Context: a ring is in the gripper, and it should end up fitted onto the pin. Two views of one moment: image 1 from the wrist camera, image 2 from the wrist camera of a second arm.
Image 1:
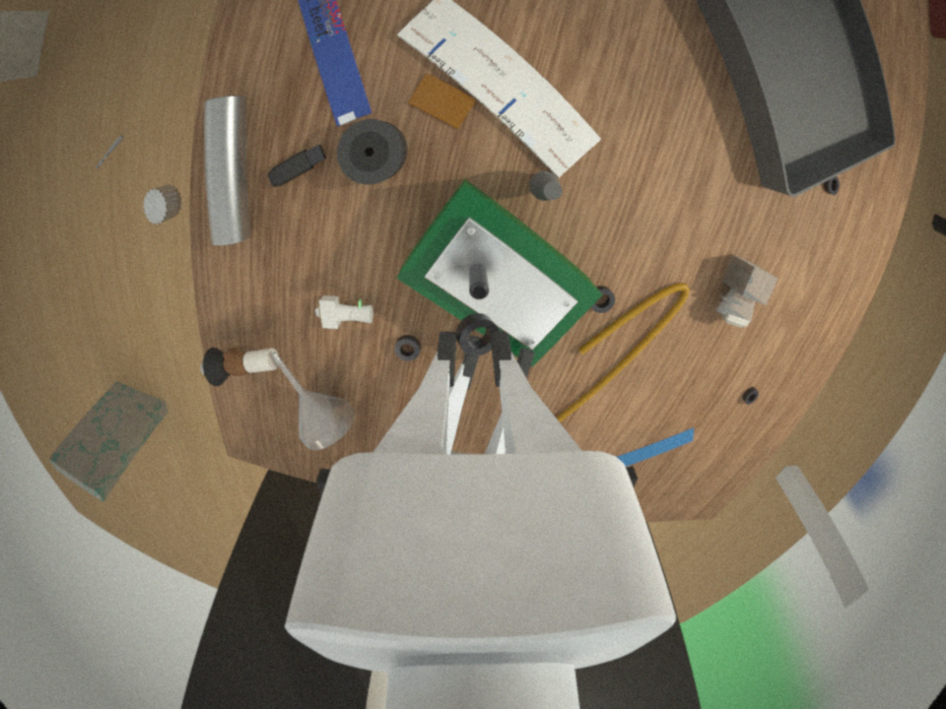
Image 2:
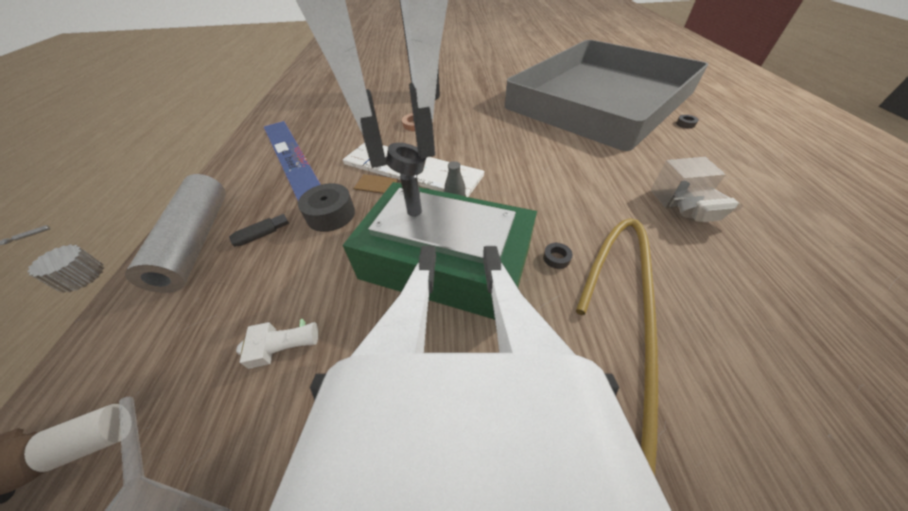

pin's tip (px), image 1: (479, 292)
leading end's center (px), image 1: (474, 331)
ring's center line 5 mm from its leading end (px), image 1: (478, 335)
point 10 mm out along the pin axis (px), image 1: (479, 299)
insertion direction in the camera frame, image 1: [0.00, -0.51, 0.86]
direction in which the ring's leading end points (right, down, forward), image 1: [-0.33, -0.49, 0.80]
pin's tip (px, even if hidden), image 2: (407, 172)
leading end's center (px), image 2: (404, 165)
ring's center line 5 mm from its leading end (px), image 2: (406, 157)
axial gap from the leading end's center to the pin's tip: 0.0154 m
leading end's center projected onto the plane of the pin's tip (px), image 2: (408, 187)
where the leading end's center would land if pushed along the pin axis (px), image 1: (474, 317)
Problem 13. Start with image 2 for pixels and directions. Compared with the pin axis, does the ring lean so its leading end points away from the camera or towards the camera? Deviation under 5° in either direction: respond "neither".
neither
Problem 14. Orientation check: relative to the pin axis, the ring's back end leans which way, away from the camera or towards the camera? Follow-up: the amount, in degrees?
away, 1°
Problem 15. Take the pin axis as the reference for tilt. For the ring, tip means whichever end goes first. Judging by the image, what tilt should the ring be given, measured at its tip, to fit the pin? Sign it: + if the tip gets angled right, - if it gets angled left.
19°
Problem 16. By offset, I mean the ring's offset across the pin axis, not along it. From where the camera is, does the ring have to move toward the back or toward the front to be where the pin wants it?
back
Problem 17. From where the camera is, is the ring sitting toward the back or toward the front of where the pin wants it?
front
